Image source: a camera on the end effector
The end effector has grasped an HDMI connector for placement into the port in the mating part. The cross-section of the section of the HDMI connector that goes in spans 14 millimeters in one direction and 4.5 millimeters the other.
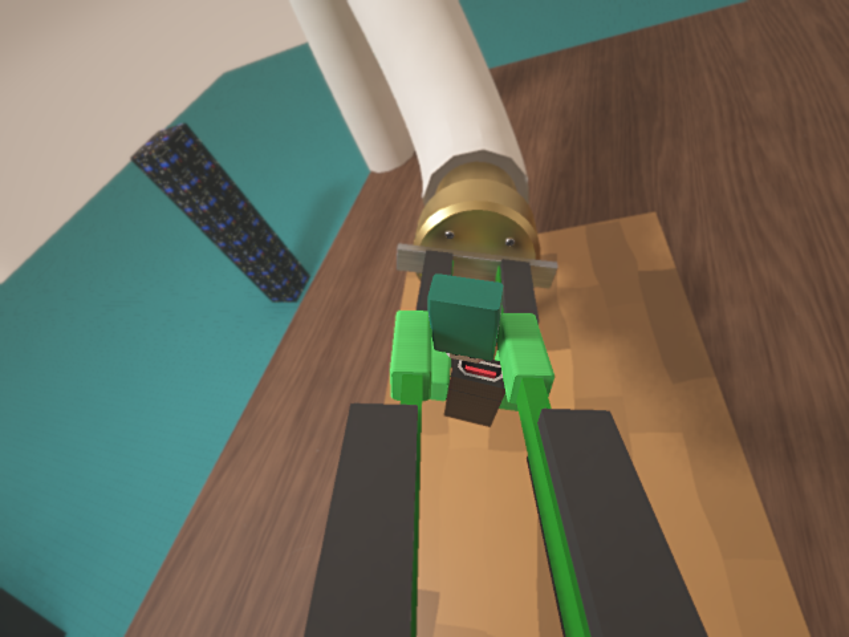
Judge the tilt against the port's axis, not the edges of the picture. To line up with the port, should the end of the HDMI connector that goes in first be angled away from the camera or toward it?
toward
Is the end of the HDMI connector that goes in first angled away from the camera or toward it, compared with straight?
away
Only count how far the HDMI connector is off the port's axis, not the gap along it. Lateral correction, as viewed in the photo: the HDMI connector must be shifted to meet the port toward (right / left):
Right
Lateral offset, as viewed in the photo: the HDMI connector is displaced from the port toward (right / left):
Left
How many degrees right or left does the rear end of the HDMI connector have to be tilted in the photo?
4.4° right.
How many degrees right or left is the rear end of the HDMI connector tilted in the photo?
4.4° left.
